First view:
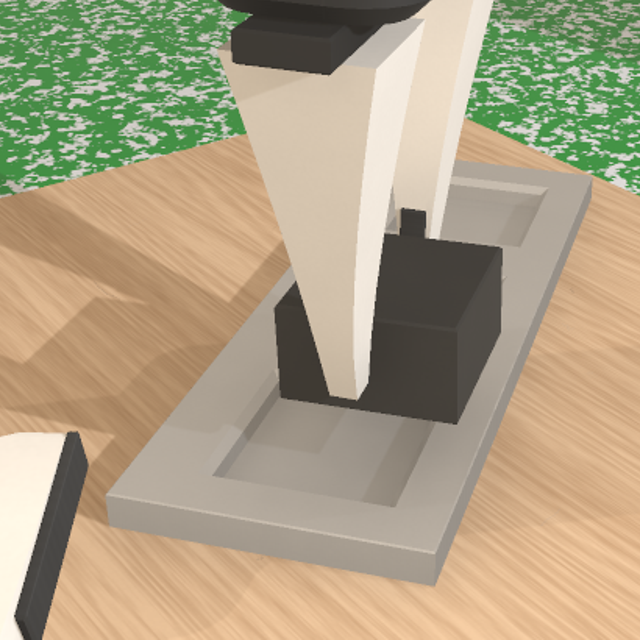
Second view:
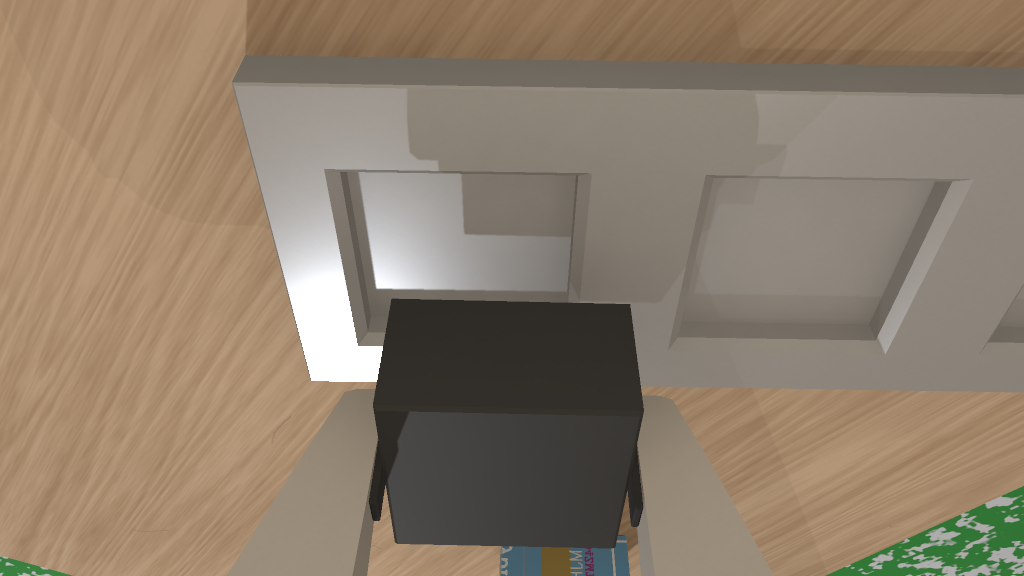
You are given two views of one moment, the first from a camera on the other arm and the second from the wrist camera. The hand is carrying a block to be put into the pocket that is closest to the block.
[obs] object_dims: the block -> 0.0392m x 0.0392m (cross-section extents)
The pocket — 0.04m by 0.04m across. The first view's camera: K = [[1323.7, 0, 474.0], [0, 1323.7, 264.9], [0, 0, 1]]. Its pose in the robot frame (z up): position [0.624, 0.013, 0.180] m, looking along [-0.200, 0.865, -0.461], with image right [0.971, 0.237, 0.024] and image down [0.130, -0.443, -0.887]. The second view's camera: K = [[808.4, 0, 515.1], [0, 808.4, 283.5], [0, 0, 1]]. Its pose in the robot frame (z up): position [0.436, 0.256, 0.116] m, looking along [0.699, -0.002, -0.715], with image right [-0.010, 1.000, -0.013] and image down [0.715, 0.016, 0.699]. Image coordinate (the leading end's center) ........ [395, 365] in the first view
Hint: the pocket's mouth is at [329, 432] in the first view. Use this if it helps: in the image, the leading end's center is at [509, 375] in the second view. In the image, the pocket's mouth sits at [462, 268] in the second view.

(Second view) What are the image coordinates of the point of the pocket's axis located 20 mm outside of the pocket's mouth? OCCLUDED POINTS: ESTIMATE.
[455, 351]
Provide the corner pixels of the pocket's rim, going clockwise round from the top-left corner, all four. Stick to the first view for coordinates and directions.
[278, 374], [438, 398], [388, 500], [210, 469]
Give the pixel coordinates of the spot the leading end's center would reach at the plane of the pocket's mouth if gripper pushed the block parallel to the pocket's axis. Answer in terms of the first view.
[395, 420]
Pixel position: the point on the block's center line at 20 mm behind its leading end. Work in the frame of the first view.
[393, 287]
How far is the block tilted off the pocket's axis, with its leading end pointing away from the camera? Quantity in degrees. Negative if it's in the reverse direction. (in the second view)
1
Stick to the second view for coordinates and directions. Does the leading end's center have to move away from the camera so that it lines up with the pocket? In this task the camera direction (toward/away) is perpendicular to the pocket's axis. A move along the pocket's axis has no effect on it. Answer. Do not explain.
no
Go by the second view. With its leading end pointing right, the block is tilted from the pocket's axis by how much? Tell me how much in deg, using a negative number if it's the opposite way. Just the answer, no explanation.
0
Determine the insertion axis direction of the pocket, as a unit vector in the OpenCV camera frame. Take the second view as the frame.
[0.01, -0.70, 0.72]
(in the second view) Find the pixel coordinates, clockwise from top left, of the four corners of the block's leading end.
[395, 298], [625, 304], [603, 440], [411, 436]
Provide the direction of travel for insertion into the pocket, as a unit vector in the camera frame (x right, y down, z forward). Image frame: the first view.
[-0.02, 0.89, 0.46]
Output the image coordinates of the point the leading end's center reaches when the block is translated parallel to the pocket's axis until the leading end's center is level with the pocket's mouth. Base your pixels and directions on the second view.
[510, 317]
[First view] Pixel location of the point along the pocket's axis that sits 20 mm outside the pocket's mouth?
[327, 356]
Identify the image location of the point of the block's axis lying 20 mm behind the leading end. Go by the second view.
[507, 470]
